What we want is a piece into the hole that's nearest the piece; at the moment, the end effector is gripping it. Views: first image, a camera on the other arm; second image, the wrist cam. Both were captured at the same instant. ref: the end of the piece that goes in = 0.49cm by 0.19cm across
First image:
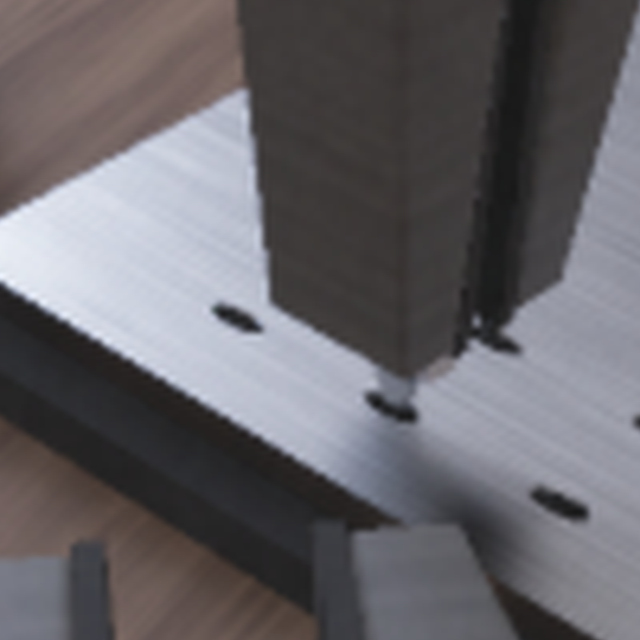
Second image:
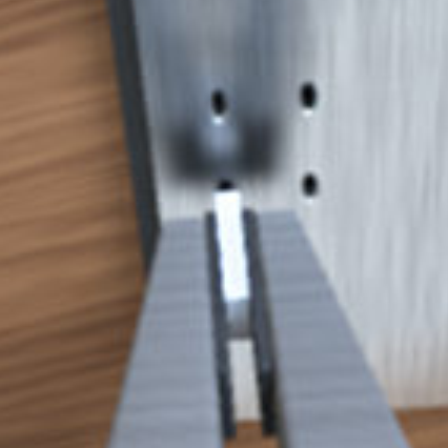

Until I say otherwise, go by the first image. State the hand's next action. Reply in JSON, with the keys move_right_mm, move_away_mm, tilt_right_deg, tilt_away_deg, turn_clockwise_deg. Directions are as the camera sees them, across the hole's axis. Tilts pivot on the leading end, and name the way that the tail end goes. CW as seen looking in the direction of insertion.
{"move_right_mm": -0.1, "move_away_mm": -0.1, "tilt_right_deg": 0, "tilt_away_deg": 0, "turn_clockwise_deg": 0}

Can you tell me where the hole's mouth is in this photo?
[392, 406]

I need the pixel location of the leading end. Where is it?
[393, 400]

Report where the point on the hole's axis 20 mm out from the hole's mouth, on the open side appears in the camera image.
[412, 209]

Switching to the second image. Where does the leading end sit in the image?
[226, 196]

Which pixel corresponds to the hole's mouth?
[225, 194]

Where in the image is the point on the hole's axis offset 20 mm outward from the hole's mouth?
[233, 277]

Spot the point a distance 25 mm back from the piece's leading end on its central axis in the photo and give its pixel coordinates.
[237, 303]

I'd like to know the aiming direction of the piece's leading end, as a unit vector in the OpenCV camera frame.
[-0.01, -0.62, 0.79]

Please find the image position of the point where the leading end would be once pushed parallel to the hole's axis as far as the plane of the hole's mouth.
[226, 193]

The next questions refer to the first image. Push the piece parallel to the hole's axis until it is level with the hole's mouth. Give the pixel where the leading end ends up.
[393, 405]
